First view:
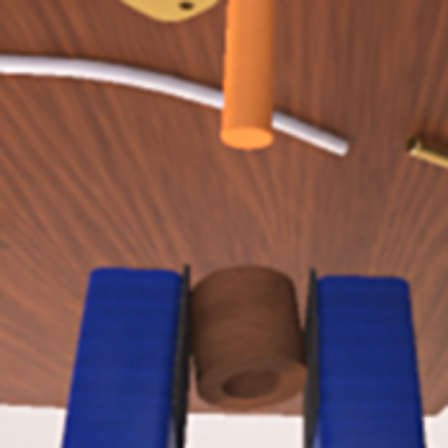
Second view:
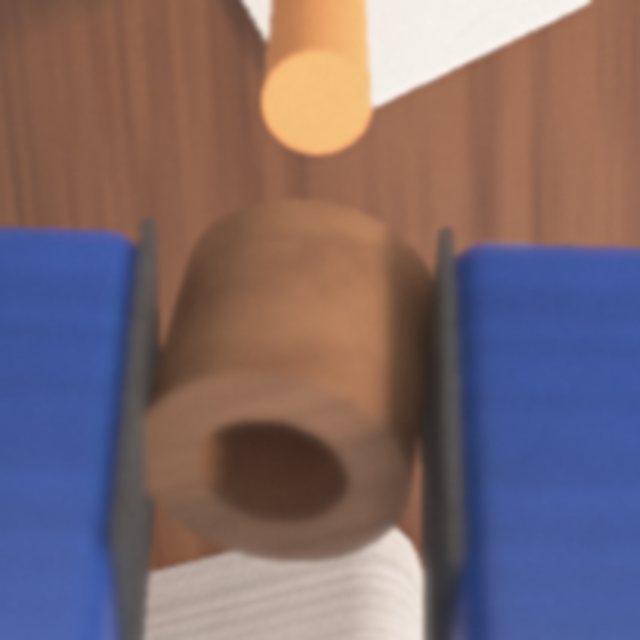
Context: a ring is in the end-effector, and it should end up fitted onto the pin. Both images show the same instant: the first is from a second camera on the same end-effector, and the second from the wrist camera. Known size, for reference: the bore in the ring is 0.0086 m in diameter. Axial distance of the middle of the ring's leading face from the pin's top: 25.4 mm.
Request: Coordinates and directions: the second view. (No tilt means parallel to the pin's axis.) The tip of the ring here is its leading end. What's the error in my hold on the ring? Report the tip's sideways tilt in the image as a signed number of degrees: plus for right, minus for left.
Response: 8°
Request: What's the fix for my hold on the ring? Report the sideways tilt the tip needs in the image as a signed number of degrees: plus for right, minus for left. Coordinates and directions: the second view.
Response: -8°
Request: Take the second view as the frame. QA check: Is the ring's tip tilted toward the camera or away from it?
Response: The tip is tilted 19° toward the camera.
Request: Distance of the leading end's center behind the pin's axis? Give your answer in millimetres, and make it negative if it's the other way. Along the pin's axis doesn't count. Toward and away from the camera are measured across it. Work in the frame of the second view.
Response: 3
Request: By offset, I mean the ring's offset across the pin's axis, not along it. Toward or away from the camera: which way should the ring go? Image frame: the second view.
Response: Toward the camera
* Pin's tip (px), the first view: (246, 138)
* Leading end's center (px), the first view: (241, 295)
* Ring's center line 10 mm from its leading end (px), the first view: (249, 356)
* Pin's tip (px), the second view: (317, 102)
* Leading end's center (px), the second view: (312, 292)
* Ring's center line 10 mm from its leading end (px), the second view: (285, 414)
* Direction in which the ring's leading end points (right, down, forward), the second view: [0.15, -0.65, 0.75]
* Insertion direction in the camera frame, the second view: [0.00, -0.38, 0.93]
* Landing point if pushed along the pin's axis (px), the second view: (314, 137)
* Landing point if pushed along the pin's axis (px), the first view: (247, 131)
